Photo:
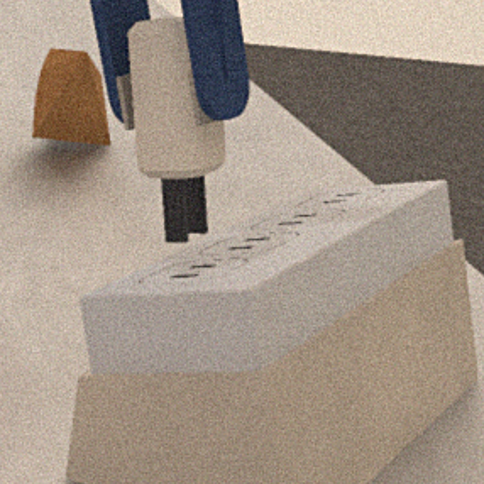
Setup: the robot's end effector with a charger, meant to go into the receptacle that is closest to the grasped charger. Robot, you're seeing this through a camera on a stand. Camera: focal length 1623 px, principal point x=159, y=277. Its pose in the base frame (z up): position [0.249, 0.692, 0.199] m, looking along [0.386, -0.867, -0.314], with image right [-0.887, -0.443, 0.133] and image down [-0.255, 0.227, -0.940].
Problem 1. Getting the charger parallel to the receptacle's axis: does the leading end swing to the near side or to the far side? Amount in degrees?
near side, 2°

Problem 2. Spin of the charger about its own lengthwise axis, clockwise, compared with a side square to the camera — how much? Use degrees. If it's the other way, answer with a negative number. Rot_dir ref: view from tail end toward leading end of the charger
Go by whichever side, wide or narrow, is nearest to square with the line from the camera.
26

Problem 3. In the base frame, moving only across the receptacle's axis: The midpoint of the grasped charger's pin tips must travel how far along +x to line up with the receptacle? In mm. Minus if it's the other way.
3.8

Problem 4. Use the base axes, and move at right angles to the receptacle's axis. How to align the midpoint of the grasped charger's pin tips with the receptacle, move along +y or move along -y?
-y

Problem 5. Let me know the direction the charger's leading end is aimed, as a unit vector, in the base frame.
[-0.23, 0.01, -0.97]

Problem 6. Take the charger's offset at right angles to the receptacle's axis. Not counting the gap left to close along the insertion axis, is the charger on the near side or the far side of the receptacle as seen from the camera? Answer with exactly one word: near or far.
near

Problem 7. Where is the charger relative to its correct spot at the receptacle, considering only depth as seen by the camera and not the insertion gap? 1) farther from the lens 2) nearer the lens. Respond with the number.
2

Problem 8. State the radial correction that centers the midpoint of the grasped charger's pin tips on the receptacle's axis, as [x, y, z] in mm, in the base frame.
[3.8, -9.2, -1.3]

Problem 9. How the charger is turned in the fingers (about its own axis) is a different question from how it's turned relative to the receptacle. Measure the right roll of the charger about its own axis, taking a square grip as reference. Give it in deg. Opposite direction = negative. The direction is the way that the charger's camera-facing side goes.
13

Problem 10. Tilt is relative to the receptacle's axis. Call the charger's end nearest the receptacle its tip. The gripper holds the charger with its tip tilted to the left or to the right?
The tip is tilted to the left.

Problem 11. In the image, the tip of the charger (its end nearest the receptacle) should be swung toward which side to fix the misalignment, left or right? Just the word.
right
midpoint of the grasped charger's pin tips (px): x=187, y=238
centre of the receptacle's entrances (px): x=193, y=271
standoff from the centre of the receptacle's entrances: 11.1 mm
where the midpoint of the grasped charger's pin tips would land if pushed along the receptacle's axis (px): x=192, y=277
